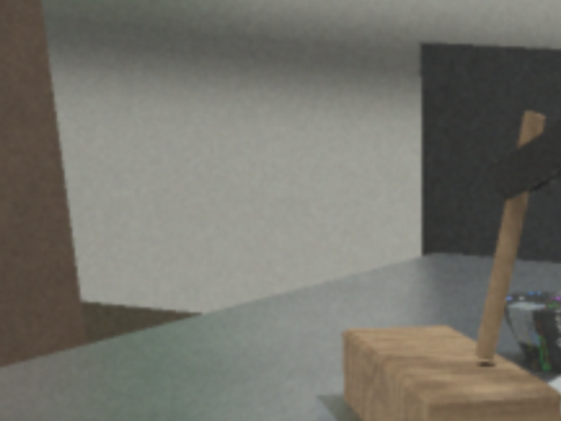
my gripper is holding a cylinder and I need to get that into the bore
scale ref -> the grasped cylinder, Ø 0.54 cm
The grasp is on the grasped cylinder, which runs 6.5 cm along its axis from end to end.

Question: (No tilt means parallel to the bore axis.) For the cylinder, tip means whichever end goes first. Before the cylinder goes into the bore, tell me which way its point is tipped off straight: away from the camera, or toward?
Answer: Toward
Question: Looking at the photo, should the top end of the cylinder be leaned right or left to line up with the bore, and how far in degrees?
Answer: Left, 10.7°
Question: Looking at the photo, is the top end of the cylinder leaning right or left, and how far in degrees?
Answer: Right, 10.7°
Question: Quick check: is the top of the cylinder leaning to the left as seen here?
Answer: No.
